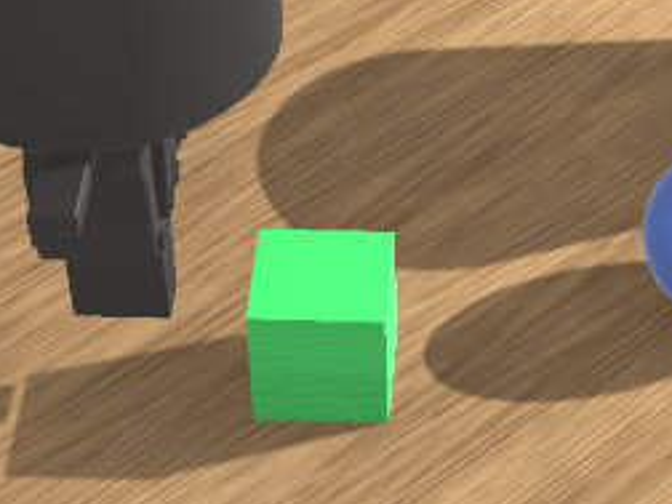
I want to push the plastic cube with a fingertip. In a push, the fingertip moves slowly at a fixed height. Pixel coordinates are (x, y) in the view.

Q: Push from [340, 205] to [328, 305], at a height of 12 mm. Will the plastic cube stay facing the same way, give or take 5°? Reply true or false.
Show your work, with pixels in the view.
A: In the view, it goes mostly down.
The center of mass is at [323, 325]. Projected to the push's height, it's at [324, 339].
The push's line passes through the center of mass.
Pushing down, through the center of mass, slides it with almost no turn.
Answer: true
